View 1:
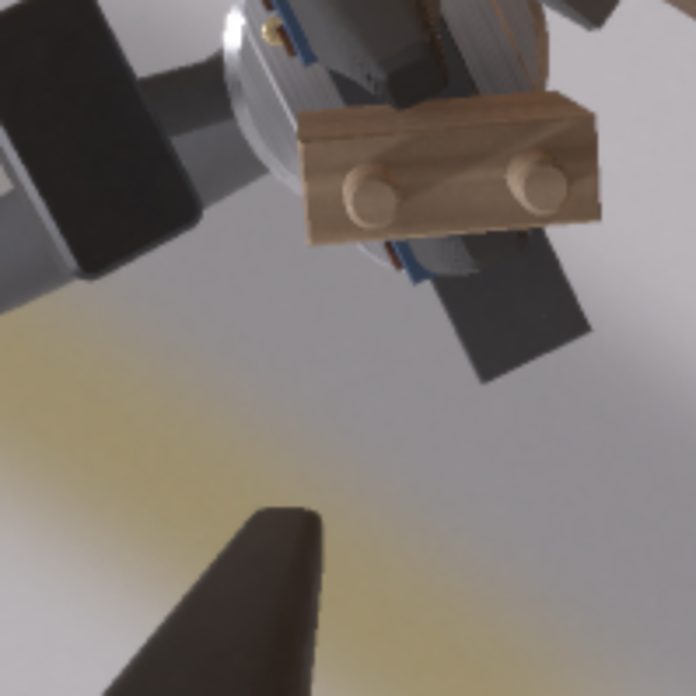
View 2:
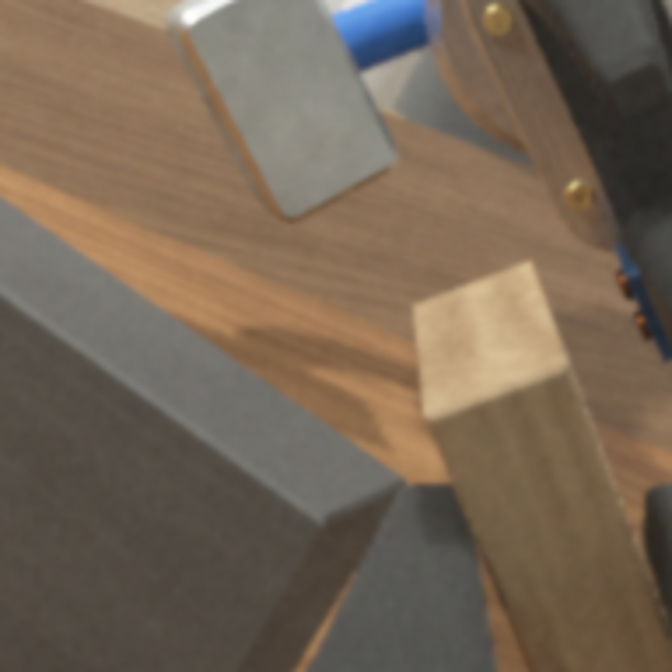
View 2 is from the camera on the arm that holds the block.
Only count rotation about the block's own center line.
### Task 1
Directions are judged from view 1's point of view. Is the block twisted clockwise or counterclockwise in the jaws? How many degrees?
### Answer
clockwise, 22°

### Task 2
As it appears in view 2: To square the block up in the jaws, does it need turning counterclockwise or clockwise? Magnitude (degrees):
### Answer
clockwise, 22°
